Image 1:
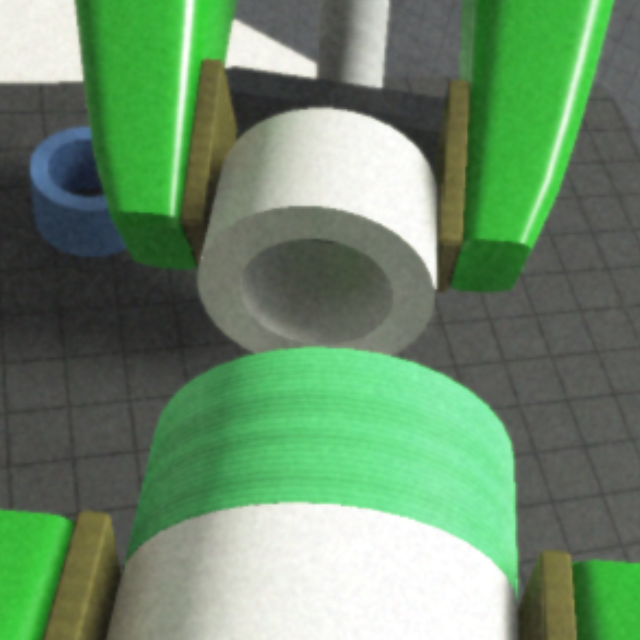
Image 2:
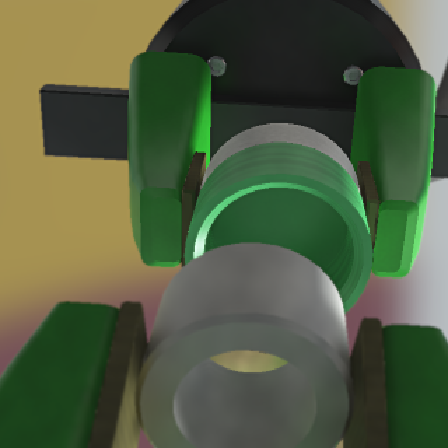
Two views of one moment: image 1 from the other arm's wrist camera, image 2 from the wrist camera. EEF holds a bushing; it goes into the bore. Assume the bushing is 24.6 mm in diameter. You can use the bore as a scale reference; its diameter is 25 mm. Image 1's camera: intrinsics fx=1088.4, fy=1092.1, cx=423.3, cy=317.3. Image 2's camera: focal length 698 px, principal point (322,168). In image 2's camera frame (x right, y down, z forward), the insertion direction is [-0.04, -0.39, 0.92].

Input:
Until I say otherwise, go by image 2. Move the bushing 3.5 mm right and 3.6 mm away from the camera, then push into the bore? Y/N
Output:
Yes. It's already straight, so go ahead.
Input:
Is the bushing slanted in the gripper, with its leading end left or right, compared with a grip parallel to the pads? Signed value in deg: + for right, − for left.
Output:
-0.2
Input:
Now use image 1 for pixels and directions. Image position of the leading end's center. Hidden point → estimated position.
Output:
(316,294)
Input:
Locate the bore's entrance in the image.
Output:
(334,463)
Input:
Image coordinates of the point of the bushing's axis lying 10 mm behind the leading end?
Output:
(325,227)
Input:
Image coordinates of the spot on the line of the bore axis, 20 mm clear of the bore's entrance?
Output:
(351,295)
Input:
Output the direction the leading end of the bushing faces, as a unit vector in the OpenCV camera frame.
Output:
[-0.03, 0.74, -0.67]
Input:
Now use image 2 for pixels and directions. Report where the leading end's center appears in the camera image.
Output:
(252,324)
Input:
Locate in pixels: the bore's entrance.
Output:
(279,259)
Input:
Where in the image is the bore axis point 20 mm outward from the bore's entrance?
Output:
(277,333)
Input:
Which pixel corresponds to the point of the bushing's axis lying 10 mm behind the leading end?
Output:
(248,374)
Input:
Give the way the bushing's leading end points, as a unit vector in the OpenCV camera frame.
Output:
[-0.04, -0.39, 0.92]
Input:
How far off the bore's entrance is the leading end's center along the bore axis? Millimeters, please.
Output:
23.1 mm
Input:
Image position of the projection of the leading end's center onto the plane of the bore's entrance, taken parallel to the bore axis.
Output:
(258,239)
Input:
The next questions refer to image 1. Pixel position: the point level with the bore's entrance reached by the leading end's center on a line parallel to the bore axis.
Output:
(292,482)
